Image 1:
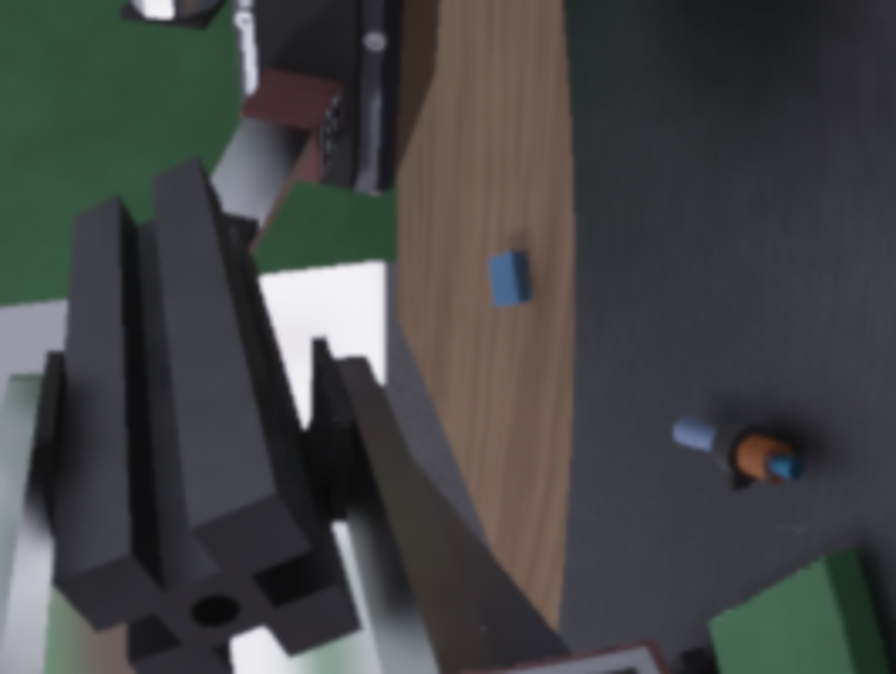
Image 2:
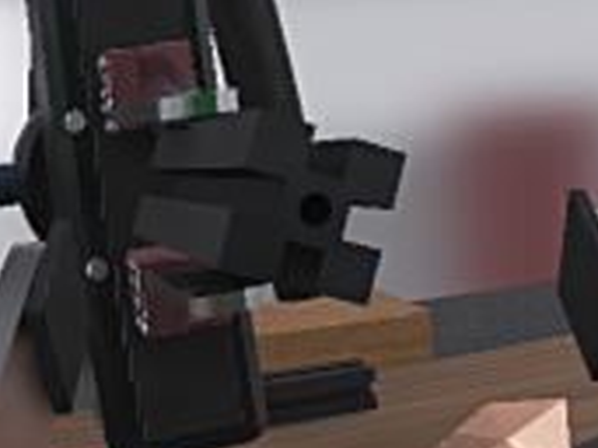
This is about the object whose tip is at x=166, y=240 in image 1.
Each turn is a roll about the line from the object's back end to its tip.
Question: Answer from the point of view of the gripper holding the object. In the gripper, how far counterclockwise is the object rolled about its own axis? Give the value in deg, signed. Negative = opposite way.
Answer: +25
